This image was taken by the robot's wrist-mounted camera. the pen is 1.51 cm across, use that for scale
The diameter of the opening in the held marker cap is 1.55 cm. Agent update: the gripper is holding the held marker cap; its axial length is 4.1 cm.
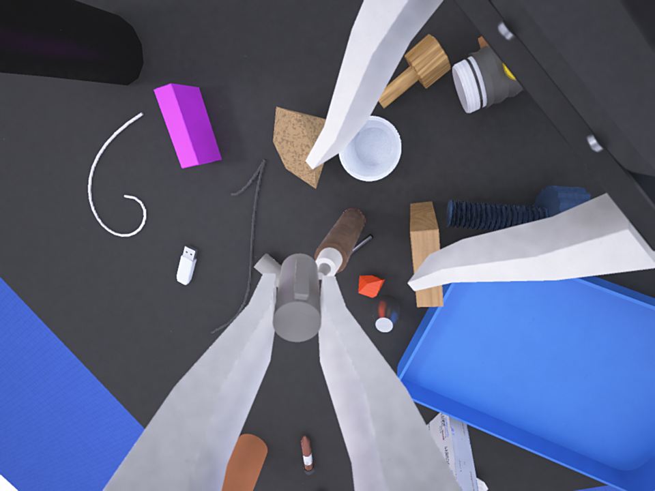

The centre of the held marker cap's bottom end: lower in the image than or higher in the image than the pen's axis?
higher
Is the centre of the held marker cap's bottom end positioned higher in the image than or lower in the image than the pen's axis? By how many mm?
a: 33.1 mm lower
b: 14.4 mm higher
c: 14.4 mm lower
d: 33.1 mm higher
b
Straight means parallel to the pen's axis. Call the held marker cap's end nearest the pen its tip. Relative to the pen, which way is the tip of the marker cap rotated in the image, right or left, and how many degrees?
Left, 17 degrees
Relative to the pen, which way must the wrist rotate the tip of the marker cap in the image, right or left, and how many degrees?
Right, 17 degrees
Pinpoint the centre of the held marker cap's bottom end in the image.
x=299, y=269
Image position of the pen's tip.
x=320, y=276
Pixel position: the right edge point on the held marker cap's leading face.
x=318, y=269
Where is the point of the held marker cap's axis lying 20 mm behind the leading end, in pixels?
x=298, y=292
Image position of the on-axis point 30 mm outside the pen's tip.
x=303, y=304
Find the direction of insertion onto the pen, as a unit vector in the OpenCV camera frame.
[0.24, -0.36, 0.90]
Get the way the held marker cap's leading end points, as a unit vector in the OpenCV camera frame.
[-0.06, -0.39, 0.92]
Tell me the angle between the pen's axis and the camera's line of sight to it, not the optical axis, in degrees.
31
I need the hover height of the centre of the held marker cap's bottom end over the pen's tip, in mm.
23.3
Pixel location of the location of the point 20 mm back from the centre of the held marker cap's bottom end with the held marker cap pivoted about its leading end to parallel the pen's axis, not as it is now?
x=284, y=290
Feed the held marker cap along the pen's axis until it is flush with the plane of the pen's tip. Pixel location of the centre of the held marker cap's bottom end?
x=313, y=251
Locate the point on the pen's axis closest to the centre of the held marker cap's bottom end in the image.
x=308, y=297
